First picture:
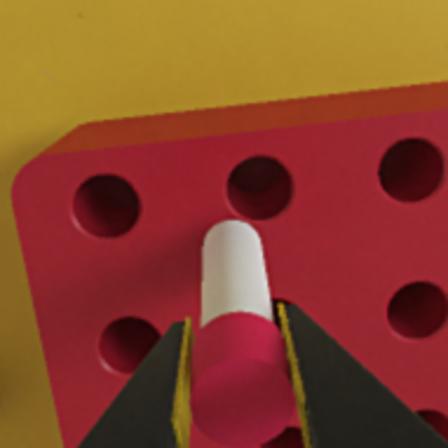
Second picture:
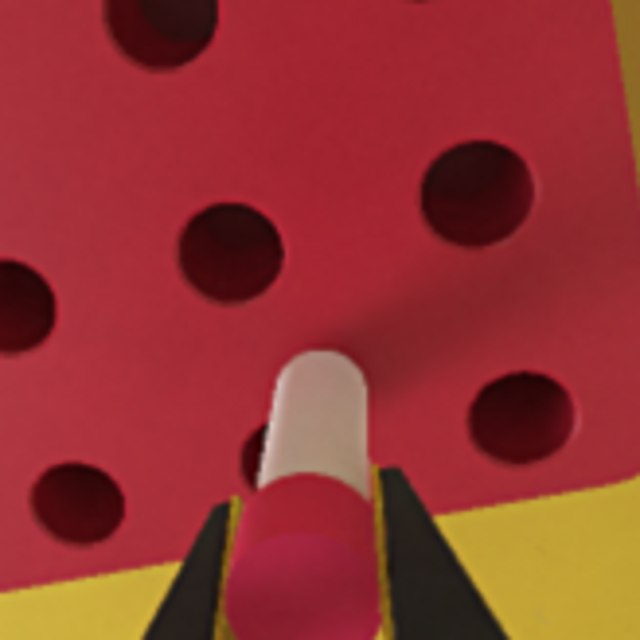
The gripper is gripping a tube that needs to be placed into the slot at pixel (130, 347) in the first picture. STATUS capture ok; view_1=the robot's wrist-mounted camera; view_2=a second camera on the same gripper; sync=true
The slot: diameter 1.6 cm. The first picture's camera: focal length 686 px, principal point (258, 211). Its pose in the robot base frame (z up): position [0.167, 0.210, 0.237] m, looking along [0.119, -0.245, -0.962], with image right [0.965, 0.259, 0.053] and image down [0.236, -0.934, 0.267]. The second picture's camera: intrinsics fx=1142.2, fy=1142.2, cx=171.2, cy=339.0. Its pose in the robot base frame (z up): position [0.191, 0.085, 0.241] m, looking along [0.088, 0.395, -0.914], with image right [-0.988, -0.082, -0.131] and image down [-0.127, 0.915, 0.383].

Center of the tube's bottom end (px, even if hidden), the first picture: (232, 245)
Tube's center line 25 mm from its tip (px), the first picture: (235, 292)
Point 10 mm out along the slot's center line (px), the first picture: (125, 366)
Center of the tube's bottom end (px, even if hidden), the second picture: (321, 390)
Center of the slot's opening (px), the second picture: (477, 196)
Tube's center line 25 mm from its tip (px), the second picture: (315, 455)
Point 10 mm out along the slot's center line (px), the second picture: (485, 216)
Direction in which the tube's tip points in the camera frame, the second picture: [0.15, -0.31, 0.94]
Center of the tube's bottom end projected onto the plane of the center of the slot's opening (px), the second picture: (321, 386)
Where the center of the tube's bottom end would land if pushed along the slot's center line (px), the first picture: (231, 243)

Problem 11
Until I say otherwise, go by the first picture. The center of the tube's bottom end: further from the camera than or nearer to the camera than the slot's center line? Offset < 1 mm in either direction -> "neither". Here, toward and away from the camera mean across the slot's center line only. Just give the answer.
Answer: Nearer

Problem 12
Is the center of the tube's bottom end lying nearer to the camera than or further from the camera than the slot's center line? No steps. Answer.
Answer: Nearer

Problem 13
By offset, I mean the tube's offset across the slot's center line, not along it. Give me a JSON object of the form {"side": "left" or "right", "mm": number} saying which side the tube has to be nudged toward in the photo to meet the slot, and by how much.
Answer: {"side": "left", "mm": 21}

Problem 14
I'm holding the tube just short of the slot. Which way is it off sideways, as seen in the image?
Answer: Right.

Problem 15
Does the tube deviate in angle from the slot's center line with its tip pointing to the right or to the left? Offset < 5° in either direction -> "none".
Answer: none

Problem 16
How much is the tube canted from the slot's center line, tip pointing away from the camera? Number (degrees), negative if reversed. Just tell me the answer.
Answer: -4
